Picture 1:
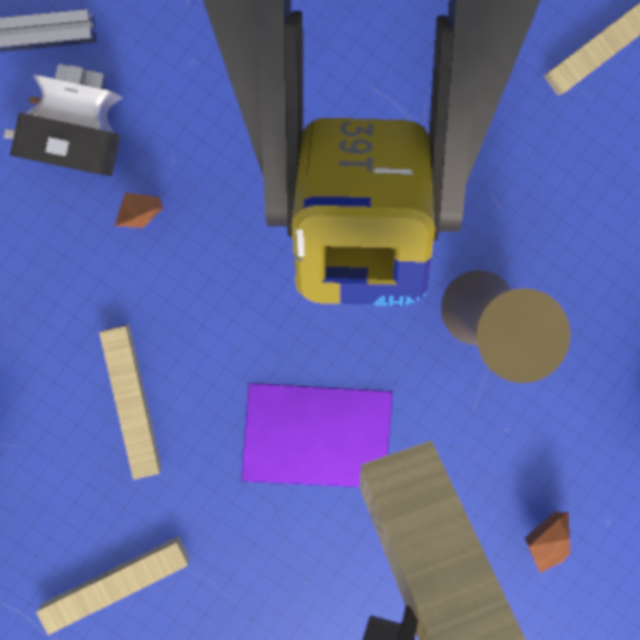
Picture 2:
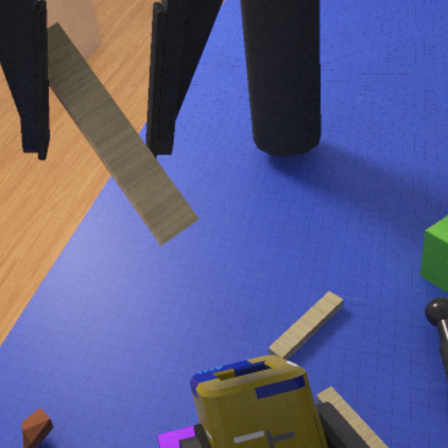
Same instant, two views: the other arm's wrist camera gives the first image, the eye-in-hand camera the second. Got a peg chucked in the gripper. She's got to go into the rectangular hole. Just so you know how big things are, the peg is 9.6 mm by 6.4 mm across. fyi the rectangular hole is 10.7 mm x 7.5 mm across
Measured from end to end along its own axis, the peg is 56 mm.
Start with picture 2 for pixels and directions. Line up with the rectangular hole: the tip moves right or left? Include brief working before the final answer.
Tip at (179, 232), rectangular hole at (244, 370)
Gap along the axis ≈ 30.3 mm
Pushed straight in, it lands at (215, 373)
Its miss has a component of 28.8 px left
Scale that way ≈ 4.83 px/mm
Offset = 28.8 / 4.83 = 6.0 mm
Answer: Right
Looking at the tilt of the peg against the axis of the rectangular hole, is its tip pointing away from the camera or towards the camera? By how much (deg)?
4 degrees away
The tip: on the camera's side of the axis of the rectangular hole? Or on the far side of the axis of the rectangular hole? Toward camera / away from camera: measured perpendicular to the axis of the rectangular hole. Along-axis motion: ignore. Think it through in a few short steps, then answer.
Picture 2: tip at (179, 232), rectangular hole at (244, 370)
Picture 1: tip at (395, 464), rectangular hole at (359, 265)
Let g be the gap along the axis, d the offset away from picture 2's camera, and s the offset to the right in picture 2
s ≈ -6.0 mm
In picture 2 it looks 30.2 mm out along the axis: 0.98 g + 0.2 d = 30.2
In picture 1 it looks 25.2 mm out along the axis: 0.75 g + 0.65 d - 0.12 s = 25.2
Solving: g = 30.3 mm, d = 2.8 mm
Answer: Far side
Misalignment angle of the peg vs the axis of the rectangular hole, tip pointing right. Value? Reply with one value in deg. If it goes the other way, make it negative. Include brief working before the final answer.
Tip at (179, 232)
50 mm back along its center line: (56, 58)
If it were straight, that would be at (128, 29)
The difference has a component of 75.9 px left
At about 4.16 px/mm, that's 75.9 / 4.16 = 18.2 mm
Its rear end leans asin(18.2 / 50) = 21° that way, so its tip points right
Answer: 21
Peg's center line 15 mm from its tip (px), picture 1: (443, 577)
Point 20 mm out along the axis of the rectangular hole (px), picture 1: (355, 378)
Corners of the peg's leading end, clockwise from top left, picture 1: (360, 464), (431, 440), (427, 464), (359, 487)
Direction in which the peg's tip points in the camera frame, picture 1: [-0.36, -0.68, 0.65]
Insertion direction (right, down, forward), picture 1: [0.01, -0.71, 0.70]
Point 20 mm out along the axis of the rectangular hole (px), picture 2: (218, 273)
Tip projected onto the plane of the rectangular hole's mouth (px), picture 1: (393, 282)
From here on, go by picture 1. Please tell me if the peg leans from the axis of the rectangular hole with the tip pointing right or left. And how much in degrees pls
22 degrees left
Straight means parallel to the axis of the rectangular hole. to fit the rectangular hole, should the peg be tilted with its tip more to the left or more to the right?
right
